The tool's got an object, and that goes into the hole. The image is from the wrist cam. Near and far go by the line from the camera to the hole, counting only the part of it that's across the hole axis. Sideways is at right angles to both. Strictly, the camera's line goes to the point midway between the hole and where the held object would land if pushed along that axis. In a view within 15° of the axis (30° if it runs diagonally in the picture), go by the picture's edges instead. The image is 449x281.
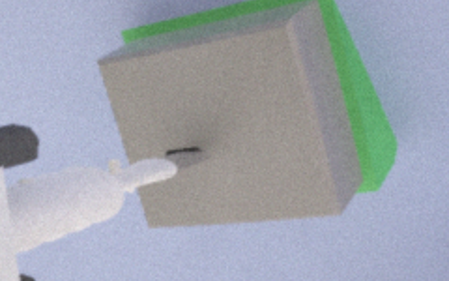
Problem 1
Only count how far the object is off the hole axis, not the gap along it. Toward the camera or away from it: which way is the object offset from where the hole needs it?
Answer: Toward

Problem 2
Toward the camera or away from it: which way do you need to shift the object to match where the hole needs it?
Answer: Away

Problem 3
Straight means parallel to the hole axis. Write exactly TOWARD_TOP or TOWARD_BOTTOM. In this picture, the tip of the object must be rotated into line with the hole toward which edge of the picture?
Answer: TOWARD_TOP

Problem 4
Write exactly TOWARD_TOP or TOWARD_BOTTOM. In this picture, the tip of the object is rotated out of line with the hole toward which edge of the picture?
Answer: TOWARD_BOTTOM
